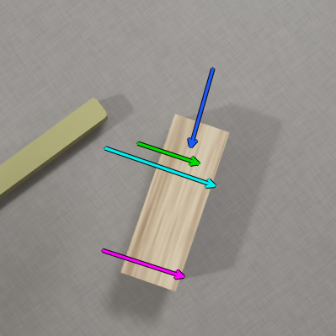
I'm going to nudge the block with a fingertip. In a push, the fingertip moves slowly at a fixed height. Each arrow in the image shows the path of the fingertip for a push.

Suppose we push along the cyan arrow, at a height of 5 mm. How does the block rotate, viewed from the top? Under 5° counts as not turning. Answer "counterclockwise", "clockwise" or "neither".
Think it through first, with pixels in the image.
The push goes from (105, 148) to (214, 185).
In the image, it goes mostly right.
The center of mass is at (173, 201).
The push's line passes above the center of mass.
Pushing right, above the center of mass, turns it clockwise.
Answer: clockwise
